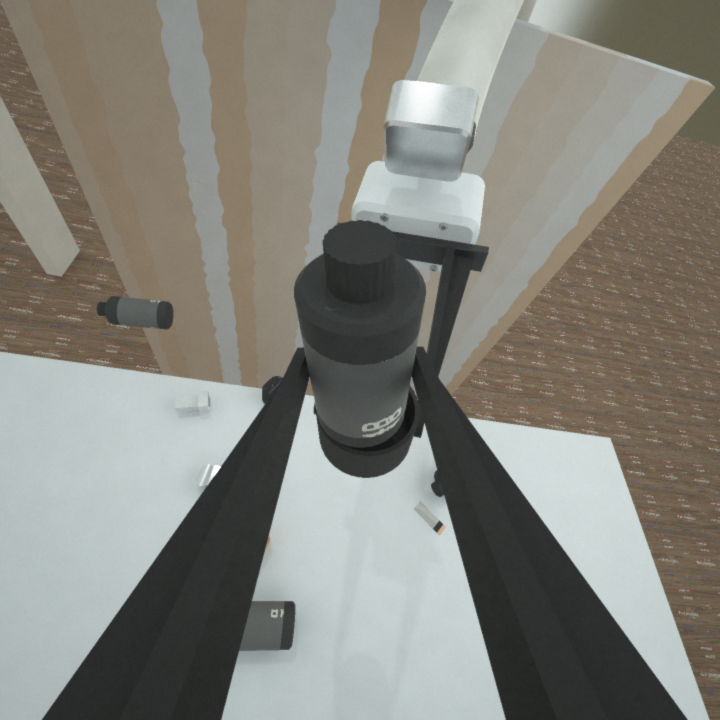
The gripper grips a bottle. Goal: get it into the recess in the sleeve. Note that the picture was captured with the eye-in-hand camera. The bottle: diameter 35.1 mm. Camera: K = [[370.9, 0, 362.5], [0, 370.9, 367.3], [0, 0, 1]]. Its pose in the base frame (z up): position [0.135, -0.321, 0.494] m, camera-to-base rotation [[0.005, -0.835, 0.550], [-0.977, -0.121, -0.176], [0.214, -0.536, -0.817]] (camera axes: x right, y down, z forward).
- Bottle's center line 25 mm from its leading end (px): x=360, y=373
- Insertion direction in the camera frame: [-0.04, 0.59, 0.81]
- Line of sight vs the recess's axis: 30°
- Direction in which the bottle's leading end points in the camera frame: [0.00, 0.60, 0.80]
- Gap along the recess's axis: 2.5 mm
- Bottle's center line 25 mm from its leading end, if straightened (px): x=363, y=373
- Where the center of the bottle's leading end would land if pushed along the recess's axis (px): x=360, y=412
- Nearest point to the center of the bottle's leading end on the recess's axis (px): x=368, y=403
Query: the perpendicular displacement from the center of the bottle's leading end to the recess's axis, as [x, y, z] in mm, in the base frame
[2.6, -2.9, 0.4]
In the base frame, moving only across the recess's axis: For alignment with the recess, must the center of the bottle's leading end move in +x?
Yes
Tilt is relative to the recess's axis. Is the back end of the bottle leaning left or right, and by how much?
Left, 2°
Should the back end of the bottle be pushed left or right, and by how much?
Right, 2°
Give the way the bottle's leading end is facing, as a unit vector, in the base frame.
[-0.06, -0.21, -0.98]
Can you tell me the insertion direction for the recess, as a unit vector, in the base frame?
[-0.05, -0.18, -0.98]
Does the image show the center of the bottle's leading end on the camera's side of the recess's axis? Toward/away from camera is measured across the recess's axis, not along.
Yes
